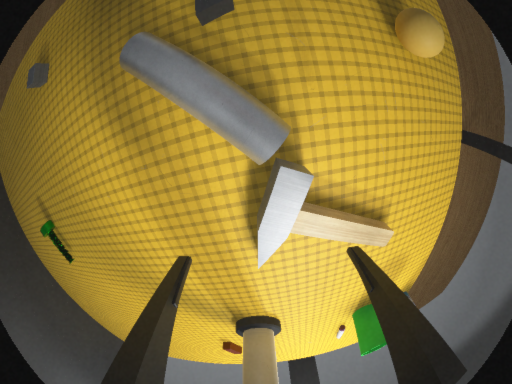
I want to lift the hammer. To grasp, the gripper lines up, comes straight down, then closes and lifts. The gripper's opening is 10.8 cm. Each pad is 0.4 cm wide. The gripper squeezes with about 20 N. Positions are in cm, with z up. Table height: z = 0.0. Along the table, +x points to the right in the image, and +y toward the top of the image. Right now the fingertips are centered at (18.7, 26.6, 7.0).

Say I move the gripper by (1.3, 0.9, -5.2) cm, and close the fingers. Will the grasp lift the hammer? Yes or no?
Yes

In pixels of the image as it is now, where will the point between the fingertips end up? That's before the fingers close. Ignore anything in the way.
(280, 206)
